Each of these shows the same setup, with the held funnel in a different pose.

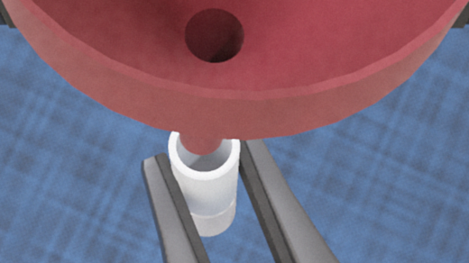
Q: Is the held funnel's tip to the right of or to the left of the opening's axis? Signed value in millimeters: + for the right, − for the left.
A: -0.4
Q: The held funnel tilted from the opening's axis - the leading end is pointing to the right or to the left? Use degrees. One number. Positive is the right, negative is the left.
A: -4
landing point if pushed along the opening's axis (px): (203, 170)
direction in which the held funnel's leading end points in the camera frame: [-0.05, 0.30, 0.95]
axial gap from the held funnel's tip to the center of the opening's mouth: 20.7 mm

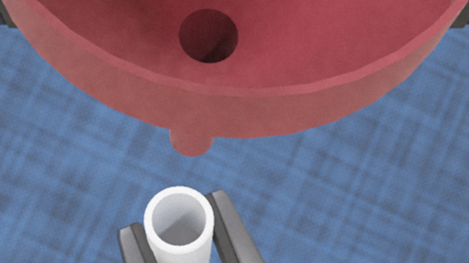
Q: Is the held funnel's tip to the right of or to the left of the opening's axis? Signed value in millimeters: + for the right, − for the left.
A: 2.6
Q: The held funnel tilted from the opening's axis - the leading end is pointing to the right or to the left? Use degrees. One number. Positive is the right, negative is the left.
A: -3
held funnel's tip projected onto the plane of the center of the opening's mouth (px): (191, 185)
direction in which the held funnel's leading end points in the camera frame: [-0.07, 0.30, 0.95]
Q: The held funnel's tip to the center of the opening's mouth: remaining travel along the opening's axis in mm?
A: Can't tell exactly from nearly end-on: about 13 to 33 mm. A side view would settle it.

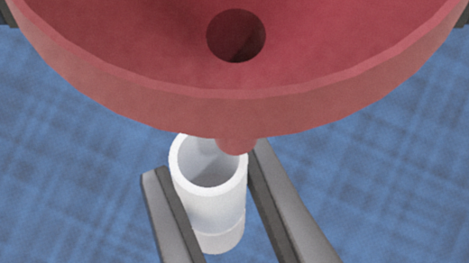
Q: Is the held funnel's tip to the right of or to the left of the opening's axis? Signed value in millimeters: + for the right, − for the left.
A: 4.9
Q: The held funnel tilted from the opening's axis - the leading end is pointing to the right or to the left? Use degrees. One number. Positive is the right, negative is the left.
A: 0
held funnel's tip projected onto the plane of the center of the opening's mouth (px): (236, 143)
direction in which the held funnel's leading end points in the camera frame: [0.03, 0.30, 0.95]
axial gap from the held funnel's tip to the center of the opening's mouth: 4.6 mm

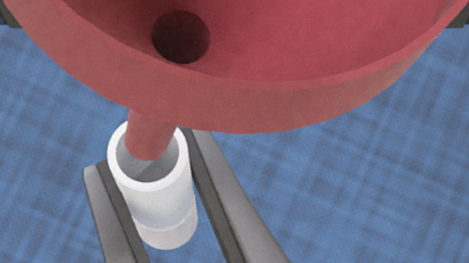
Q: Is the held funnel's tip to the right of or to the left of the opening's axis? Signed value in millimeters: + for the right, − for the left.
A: 0.4
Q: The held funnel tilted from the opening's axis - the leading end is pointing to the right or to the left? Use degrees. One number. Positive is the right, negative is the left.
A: -12
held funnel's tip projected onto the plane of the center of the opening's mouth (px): (147, 144)
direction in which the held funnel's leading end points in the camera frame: [-0.18, 0.32, 0.93]
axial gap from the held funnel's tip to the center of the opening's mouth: 2.3 mm

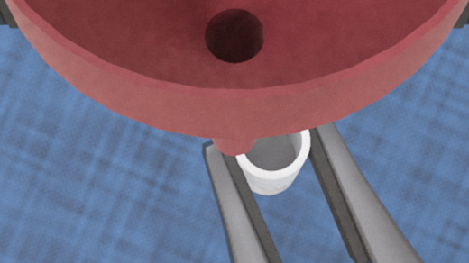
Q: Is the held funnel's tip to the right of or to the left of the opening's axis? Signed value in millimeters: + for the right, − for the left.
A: -6.5
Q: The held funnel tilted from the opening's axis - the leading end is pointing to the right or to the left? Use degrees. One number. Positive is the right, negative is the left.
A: -1
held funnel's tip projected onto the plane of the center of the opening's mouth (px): (235, 141)
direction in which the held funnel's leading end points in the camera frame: [0.03, 0.30, 0.95]
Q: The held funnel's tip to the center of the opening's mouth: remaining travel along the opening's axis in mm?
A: Can't tell exactly from nearly end-on: about 0 to 12 mm. A side view would settle it.

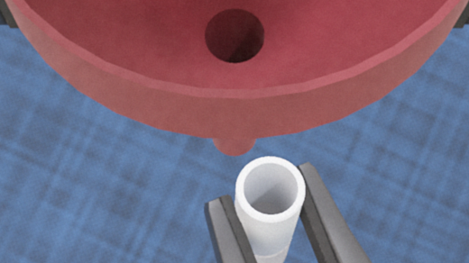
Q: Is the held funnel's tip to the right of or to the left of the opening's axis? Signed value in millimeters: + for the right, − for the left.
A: -7.7
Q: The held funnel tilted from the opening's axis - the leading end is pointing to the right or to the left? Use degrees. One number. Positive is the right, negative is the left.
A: 1
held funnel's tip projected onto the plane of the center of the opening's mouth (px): (231, 186)
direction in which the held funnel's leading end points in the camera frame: [0.03, 0.30, 0.95]
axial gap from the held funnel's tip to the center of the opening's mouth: 28.2 mm

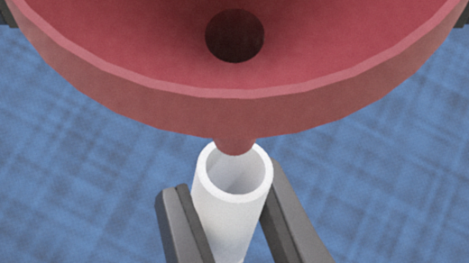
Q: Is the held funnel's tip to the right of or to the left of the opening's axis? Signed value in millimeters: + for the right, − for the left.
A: -1.8
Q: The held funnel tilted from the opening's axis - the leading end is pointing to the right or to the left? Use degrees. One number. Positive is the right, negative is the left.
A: 5
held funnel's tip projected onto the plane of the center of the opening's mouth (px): (226, 164)
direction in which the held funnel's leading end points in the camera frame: [0.03, 0.30, 0.95]
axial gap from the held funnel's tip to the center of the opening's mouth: 9.5 mm

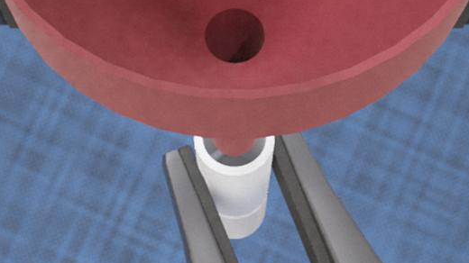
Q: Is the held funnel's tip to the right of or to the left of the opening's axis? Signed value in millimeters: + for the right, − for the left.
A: 0.0
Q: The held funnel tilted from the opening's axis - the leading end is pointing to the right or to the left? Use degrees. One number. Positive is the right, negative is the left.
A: 0
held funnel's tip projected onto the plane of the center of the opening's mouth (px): (234, 136)
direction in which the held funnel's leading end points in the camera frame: [0.03, 0.30, 0.95]
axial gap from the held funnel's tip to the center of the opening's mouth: 0.7 mm
